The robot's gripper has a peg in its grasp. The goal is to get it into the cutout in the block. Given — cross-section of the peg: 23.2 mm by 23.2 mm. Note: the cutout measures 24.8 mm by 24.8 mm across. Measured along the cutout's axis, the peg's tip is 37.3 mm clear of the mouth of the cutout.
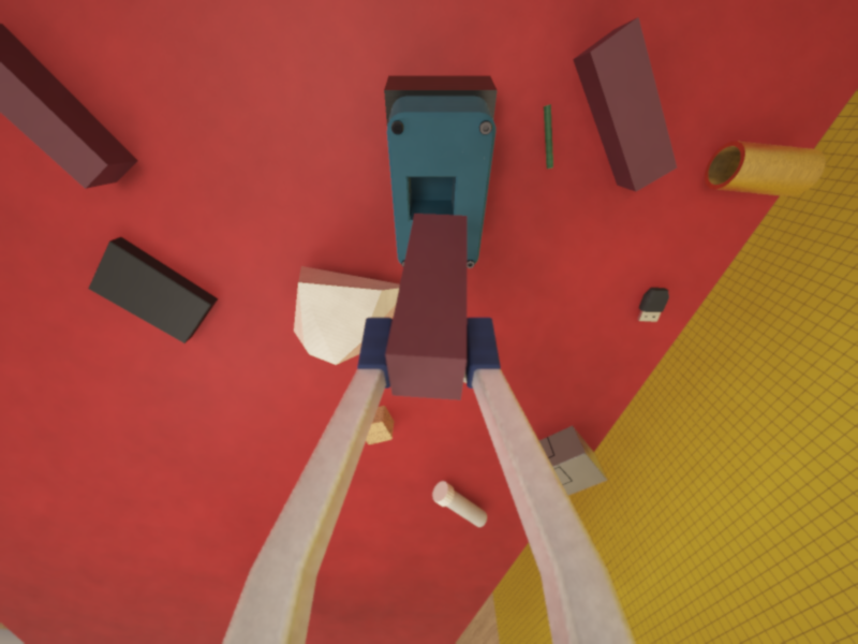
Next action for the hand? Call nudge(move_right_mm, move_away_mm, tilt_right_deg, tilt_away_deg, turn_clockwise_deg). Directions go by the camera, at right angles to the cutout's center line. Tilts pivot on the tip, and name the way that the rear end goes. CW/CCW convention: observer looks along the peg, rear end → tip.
nudge(-3.6, 1.3, 4, 0, 0)
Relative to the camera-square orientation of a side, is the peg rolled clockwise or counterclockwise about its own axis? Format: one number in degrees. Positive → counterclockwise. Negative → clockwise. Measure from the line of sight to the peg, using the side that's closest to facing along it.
3.4
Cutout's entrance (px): (431, 200)
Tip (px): (439, 237)
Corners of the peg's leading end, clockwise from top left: (414, 213), (467, 215), (463, 258), (415, 256)
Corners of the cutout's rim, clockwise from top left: (408, 177), (456, 177), (453, 220), (410, 220)
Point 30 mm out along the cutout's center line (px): (432, 231)
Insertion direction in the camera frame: [0.00, -0.74, 0.67]
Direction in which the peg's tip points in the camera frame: [0.08, -0.74, 0.67]
